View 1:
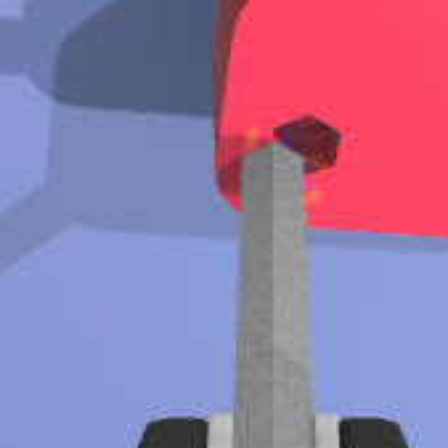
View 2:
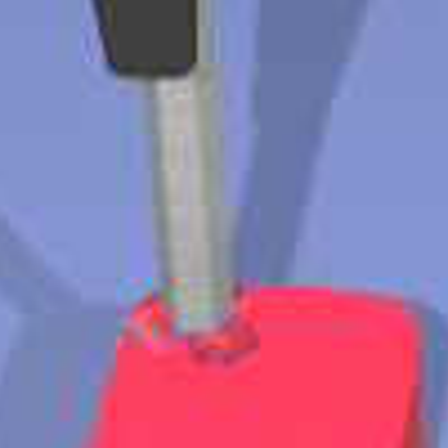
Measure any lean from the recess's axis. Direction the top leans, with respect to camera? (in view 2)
Away from the camera.

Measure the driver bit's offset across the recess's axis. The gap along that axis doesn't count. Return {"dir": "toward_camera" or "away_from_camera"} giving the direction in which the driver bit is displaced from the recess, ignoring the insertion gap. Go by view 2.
{"dir": "away_from_camera"}

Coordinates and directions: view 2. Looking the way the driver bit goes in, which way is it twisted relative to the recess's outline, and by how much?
Counterclockwise, 7.6°

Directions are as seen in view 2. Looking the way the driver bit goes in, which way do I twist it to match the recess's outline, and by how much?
Clockwise, 7.6°

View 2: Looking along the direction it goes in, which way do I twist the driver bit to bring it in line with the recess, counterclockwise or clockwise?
Twist it 7.6° clockwise.

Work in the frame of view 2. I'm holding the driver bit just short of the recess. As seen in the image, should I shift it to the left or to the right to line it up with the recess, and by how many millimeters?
To the right, 1.9 mm

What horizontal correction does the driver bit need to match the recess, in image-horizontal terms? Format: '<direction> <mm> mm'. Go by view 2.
right 1.9 mm

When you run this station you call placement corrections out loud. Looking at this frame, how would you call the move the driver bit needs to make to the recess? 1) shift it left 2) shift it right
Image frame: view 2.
2
